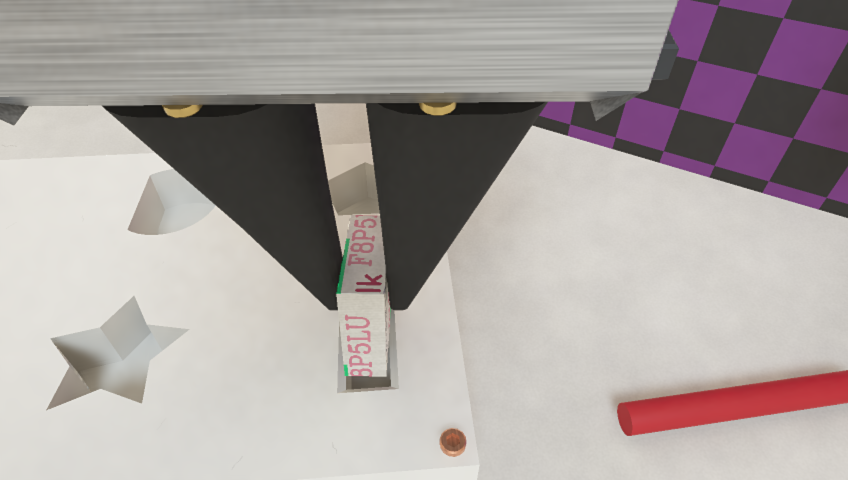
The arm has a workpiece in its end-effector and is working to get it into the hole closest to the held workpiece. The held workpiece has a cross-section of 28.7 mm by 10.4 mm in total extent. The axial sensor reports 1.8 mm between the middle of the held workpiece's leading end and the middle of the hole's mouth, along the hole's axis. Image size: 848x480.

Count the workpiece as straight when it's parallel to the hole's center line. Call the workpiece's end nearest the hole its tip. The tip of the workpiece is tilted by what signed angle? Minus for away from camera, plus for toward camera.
+6°

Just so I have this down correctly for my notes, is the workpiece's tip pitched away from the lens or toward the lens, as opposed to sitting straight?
Toward

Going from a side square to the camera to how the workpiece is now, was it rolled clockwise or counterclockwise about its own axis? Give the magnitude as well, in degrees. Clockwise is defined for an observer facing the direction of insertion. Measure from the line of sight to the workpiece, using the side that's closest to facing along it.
Clockwise, 7 degrees

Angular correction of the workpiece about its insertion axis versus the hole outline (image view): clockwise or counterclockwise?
counterclockwise

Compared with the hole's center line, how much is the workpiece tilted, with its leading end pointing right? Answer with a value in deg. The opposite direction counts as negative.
-2

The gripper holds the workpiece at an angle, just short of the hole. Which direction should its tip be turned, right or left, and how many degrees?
Right, 2 degrees

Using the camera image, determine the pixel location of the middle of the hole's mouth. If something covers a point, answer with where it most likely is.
(367, 335)

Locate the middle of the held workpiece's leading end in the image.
(370, 333)

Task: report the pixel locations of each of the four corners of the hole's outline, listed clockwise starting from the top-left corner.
(346, 294), (386, 292), (390, 382), (345, 385)

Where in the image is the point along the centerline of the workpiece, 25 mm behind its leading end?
(366, 264)

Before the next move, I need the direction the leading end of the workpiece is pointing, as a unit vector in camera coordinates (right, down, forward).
[-0.03, 0.77, 0.63]

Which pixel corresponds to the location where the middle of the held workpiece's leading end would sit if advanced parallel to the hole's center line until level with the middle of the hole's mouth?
(370, 336)
